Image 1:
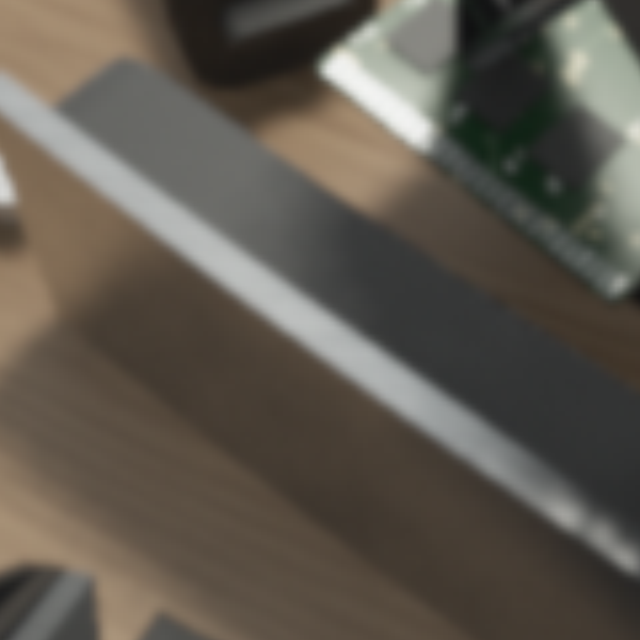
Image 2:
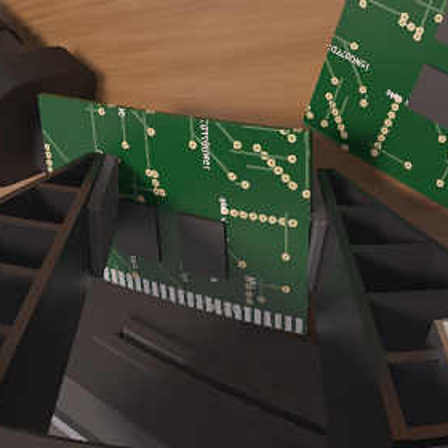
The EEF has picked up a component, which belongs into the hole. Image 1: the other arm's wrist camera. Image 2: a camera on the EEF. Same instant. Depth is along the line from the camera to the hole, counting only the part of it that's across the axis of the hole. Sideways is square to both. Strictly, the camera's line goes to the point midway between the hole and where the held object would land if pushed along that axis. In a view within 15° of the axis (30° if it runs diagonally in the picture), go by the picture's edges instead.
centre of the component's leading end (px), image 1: [460, 185]
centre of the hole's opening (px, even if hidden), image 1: [409, 308]
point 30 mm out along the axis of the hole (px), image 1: [549, 173]
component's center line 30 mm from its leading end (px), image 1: [590, 64]
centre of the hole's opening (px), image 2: [213, 381]
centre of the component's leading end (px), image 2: [174, 300]
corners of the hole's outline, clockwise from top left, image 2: [117, 334], [123, 329], [334, 428], [328, 436]
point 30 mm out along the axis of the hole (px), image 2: [205, 271]
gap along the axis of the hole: 19.9 mm
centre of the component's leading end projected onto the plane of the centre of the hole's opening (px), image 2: [181, 368]
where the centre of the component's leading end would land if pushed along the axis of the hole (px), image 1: [364, 273]

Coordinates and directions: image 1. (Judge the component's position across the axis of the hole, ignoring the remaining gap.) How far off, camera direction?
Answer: 3.2 mm too far from the camera.

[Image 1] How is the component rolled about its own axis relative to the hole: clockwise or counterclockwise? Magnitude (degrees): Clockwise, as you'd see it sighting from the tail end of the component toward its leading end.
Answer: counterclockwise, 11°

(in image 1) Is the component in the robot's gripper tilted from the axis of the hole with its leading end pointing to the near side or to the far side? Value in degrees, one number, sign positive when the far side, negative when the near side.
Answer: 0

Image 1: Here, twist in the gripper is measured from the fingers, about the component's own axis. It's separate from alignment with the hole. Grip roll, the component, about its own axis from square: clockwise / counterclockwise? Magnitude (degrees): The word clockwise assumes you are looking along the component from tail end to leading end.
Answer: clockwise, 26°

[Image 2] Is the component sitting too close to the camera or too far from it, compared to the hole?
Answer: Too far

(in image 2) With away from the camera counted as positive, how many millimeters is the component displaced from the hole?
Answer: 4.9 mm
